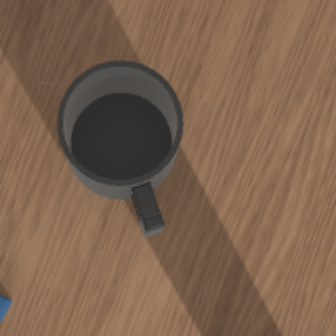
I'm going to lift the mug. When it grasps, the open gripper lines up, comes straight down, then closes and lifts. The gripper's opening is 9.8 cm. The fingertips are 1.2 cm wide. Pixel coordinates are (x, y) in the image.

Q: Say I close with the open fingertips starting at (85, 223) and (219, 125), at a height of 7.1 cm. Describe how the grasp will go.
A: It's held firmly, and lifts cleanly.
